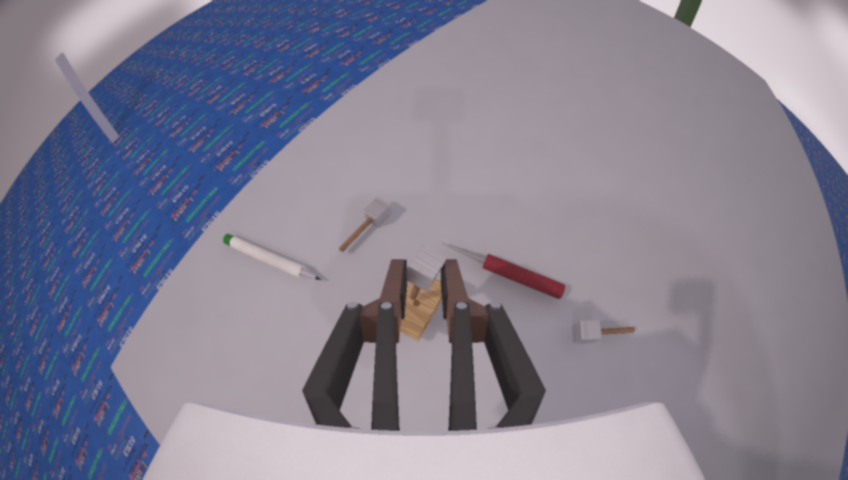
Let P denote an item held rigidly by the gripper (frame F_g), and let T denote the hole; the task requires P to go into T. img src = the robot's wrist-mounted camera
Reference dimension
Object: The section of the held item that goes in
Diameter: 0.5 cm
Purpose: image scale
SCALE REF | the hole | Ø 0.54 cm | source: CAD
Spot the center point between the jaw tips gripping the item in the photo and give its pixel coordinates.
(424, 271)

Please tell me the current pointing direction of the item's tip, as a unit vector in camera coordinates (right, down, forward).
[-0.17, 0.48, 0.86]

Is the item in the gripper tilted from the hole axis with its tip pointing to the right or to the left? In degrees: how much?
10° left

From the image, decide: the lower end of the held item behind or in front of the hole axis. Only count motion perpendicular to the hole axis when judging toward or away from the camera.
behind

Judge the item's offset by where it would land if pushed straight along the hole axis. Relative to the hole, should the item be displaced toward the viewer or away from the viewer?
Toward the viewer

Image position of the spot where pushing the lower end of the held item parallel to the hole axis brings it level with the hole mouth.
(413, 299)

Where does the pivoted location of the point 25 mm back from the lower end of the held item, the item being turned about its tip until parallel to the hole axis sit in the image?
(411, 283)

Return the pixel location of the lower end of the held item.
(413, 296)

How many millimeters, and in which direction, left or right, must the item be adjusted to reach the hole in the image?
2.2 mm, right

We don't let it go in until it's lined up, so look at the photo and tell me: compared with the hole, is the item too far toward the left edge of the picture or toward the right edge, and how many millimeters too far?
Toward the left edge, 2.2 mm

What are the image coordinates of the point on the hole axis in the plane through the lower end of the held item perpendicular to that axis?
(416, 300)
